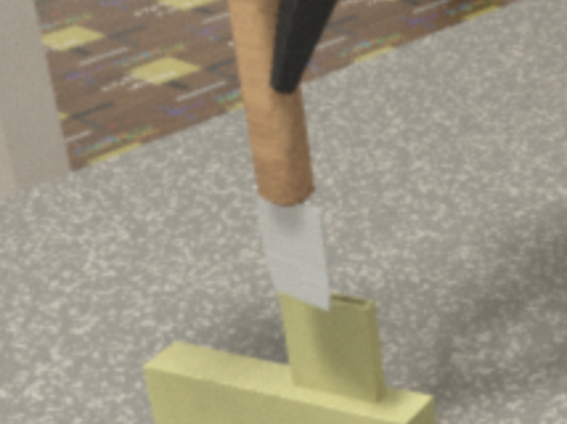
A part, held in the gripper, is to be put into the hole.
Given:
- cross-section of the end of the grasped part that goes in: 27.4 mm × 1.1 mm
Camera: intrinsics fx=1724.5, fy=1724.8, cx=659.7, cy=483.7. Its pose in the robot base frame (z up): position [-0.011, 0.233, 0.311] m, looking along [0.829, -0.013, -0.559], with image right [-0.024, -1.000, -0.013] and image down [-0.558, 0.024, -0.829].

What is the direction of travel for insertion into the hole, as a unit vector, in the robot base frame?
[0.00, 0.00, -1.00]

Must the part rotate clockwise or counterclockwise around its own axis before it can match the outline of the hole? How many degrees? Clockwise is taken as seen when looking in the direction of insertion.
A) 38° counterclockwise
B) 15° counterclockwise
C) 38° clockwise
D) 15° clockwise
B

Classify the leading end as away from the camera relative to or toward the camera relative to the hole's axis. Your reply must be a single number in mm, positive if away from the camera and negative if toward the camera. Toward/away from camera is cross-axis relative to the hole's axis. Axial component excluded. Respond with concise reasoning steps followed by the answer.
Leading end at (302, 299), hole at (326, 295)
Gap along the axis ≈ 12.3 mm
Pushed straight in, it lands at (307, 336)
Its miss has a component of 37.9 px toward the camera
Scale that way ≈ 1.52 px/mm
Offset = 37.9 / 1.52 = 24.9 mm
Answer: -24.9

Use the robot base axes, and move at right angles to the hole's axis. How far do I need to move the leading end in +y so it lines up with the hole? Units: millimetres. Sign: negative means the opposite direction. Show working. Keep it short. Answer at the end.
Move right ≈ 7.4 mm, along [0.20, -0.98, 0.00]
Move away from the camera ≈ 25.0 mm, along [0.98, 0.20, 0.00]
y: 7.4 × -0.98 + 25.0 × 0.2 = -2.3 mm
Answer: -2.3

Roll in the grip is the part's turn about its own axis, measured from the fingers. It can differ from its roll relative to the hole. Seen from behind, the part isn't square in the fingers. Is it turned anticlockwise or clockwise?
anticlockwise

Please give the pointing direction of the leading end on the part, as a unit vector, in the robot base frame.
[0.00, 0.00, -1.00]

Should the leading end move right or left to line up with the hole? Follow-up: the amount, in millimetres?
right, 7.4 mm

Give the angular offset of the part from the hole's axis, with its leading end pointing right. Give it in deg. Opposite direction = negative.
0

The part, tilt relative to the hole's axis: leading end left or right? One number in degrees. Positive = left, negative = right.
0
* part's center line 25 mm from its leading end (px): (291, 223)
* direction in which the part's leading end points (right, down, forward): [0.01, 0.83, 0.56]
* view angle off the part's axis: 63°
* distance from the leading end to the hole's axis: 26.1 mm
